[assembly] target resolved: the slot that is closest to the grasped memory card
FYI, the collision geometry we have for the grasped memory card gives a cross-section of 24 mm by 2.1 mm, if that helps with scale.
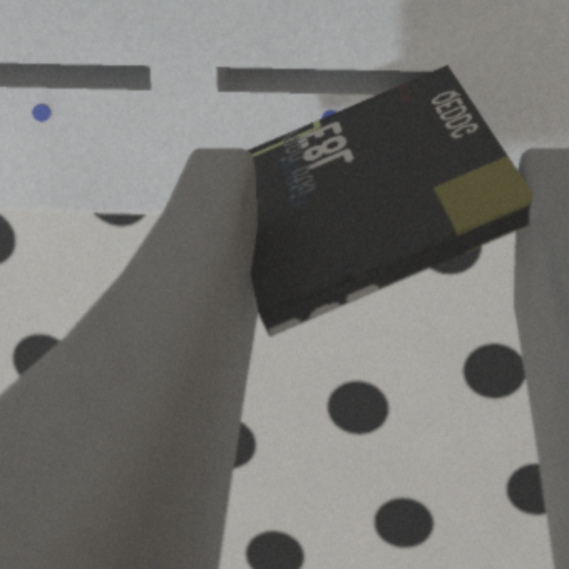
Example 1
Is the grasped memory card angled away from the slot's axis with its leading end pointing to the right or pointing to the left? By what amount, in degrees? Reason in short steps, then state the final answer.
Leading end at (340, 119)
30 mm back along its center line: (398, 257)
If it were straight, that would be at (307, 247)
The difference has a component of 90.6 px to the right
At about 12.37 px/mm, that's 90.6 / 12.37 = 7.3 mm
Its tail end leans asin(7.3 / 30) = 14° that way, so its leading end points to the left
So: 14° left

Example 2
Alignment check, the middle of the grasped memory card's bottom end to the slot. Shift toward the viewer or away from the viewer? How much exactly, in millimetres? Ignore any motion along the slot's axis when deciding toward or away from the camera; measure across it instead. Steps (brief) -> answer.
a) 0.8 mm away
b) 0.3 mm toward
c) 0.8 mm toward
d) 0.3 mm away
Leading end at (340, 119), slot at (330, 81)
Gap along the axis ≈ 12.4 mm
Pushed straight in, it lands at (350, 80)
Its miss has a component of 6.7 px toward the viewer
Scale that way ≈ 8.75 px/mm
Offset = 6.7 / 8.75 = 0.8 mm
So: a

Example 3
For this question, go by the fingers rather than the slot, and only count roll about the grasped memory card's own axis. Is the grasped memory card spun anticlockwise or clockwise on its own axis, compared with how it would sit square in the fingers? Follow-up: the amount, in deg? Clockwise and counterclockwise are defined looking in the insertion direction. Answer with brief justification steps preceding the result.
Across its leading end, its midline runs from (229, 167) to (450, 72)
Square in the fingers, that would run from (219, 128) to (457, 111)
So it's rolled about 21° anticlockwise
So: 21° anticlockwise

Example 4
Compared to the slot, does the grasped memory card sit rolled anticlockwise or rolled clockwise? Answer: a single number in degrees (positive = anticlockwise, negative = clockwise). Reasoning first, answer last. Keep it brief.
Across its leading end, its midline runs from (229, 167) to (450, 72)
Matched to the slot, that would run from (219, 128) to (457, 112)
So it's rolled about 21° anticlockwise
So: 21

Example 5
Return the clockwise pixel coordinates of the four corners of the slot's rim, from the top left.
(216, 67), (445, 71), (444, 96), (217, 91)

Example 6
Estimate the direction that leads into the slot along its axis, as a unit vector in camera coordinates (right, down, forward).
[0.06, -0.35, 0.93]
